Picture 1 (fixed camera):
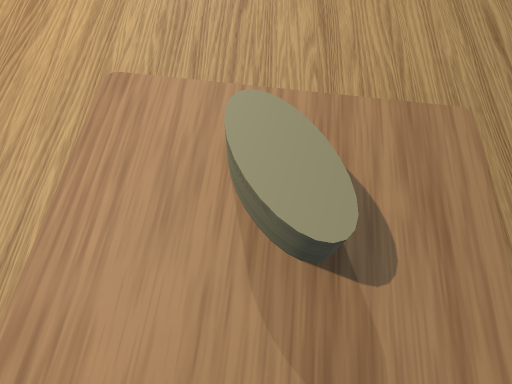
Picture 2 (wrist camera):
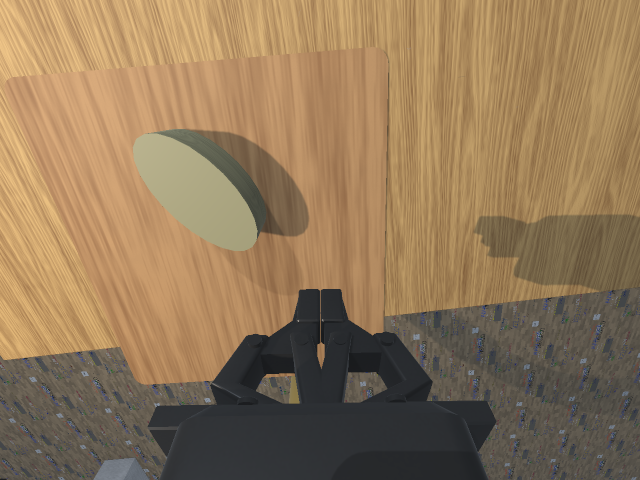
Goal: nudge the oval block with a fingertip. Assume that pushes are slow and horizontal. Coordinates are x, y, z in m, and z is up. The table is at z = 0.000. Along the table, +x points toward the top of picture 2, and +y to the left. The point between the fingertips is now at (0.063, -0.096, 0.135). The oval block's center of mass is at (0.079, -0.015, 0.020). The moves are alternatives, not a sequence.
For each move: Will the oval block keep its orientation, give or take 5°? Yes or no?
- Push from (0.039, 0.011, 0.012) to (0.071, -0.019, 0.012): No
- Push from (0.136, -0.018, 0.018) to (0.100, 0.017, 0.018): No
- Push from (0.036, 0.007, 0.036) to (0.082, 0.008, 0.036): No
